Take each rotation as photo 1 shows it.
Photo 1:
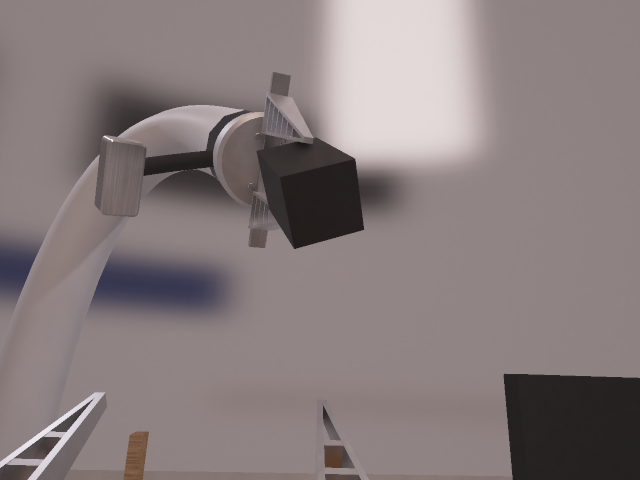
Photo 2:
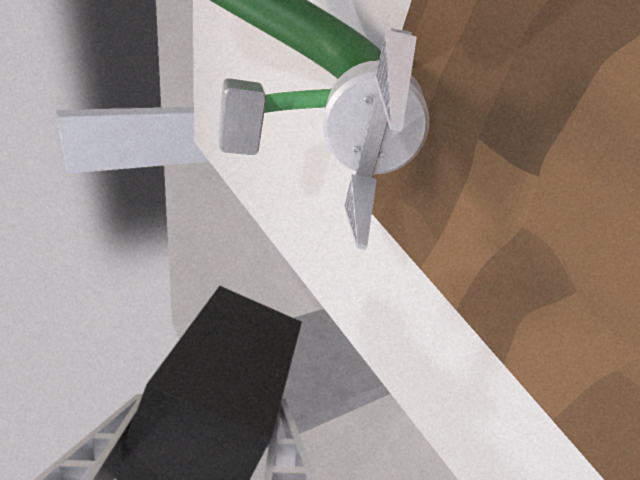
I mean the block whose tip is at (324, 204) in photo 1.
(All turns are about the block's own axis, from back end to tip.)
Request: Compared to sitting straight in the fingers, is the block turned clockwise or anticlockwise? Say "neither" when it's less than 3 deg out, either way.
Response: Anticlockwise
